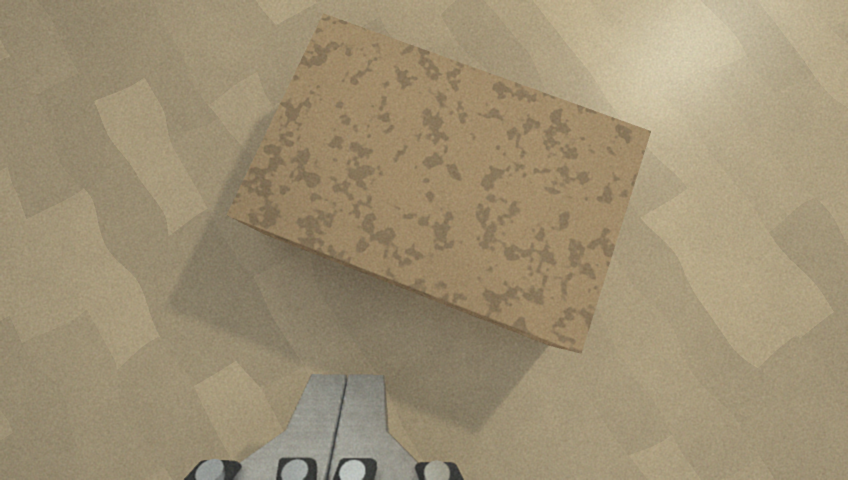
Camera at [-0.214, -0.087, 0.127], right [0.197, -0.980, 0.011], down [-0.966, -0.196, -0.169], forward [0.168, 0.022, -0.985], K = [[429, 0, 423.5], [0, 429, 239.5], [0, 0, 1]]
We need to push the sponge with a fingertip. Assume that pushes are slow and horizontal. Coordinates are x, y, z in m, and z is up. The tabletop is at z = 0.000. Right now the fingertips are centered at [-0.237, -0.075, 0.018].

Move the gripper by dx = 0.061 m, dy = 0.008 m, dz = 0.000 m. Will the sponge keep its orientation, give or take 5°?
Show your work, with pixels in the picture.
The push goes from [349, 396] to [374, 154].
In the picture, it goes mostly up.
The center of mass is at [441, 187]. Projected to the push's height, it's at [442, 181].
The push's line passes left of the center of mass.
Pushing up, left of the center of mass, turns it clockwise.
Answer: No
